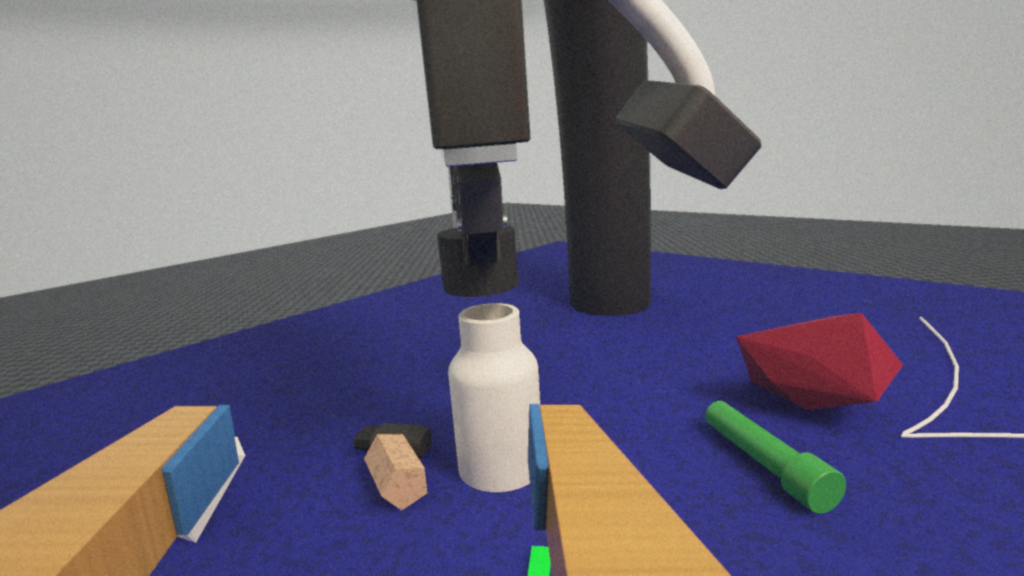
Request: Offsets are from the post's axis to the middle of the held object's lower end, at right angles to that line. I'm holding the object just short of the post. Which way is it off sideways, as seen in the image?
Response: Left.
